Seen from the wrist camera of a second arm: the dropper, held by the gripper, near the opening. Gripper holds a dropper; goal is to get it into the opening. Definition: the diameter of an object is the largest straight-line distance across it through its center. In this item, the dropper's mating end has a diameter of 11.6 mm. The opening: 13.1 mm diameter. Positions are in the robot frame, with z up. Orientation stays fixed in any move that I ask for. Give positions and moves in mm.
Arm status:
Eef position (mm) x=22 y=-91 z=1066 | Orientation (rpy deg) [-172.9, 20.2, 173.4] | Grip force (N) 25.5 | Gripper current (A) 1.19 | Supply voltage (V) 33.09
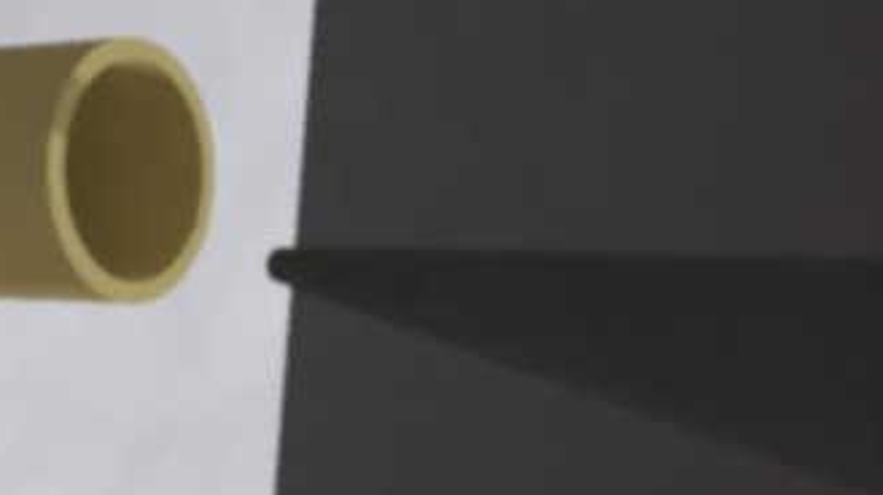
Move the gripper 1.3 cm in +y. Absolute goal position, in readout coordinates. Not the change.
x=22 y=-78 z=1066
